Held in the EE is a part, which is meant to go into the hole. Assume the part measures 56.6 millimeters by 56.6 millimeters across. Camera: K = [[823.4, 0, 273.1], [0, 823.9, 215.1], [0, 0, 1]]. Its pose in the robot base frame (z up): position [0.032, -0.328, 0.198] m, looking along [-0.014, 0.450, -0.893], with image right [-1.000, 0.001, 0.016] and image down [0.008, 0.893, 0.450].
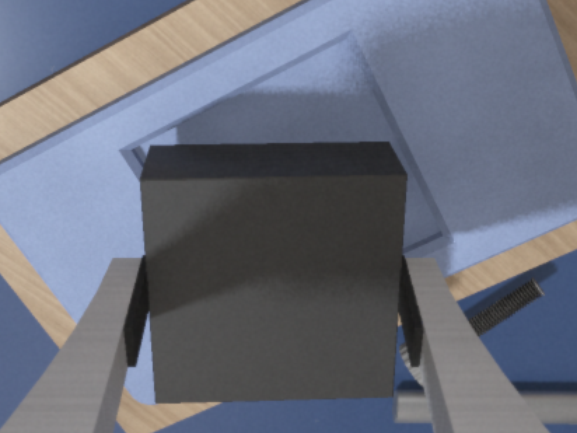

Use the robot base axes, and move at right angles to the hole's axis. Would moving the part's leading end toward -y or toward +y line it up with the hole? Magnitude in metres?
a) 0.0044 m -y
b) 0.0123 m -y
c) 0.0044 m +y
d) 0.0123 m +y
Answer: b

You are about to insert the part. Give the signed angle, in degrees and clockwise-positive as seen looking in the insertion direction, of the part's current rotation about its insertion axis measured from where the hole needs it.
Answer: +28°

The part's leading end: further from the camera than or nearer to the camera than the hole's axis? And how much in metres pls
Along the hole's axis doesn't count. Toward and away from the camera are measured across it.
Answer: Further, 0.0120 m

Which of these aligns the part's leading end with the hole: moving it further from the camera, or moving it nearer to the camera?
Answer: Nearer

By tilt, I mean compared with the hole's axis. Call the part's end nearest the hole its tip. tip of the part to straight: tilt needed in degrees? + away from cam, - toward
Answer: -4°

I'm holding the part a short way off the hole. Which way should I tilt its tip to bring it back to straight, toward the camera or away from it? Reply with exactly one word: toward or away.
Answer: toward

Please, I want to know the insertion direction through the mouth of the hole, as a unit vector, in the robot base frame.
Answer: [0.00, 0.00, -1.00]

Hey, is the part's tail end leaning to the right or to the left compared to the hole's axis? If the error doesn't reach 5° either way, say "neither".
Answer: neither

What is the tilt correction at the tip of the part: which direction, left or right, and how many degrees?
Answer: Right, 2°
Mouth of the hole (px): [291, 197]
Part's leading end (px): [270, 250]
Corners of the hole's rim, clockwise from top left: [129, 153], [347, 41], [444, 239], [245, 329]
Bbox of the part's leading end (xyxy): [150, 140, 388, 350]
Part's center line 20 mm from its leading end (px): [274, 288]
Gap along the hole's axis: 0.0050 m
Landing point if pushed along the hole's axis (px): [270, 241]
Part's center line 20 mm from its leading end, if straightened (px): [271, 293]
